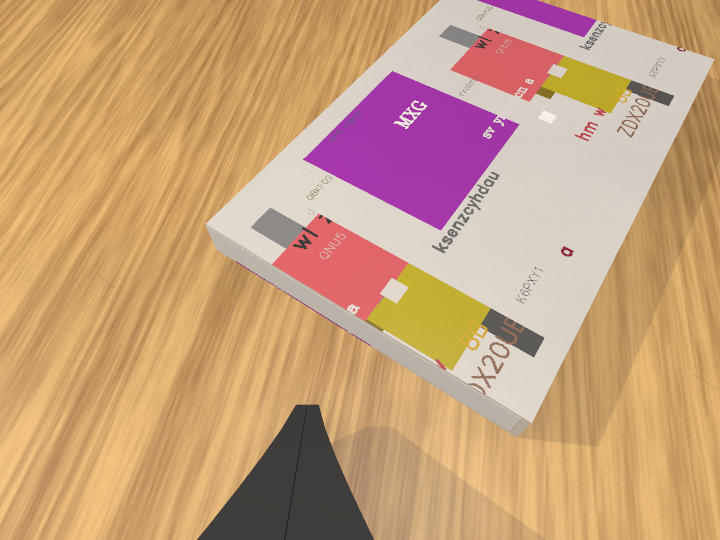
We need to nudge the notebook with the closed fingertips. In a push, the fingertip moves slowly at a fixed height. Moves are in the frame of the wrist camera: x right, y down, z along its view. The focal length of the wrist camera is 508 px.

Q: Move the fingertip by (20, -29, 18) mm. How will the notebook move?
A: It slides along with almost no turn.
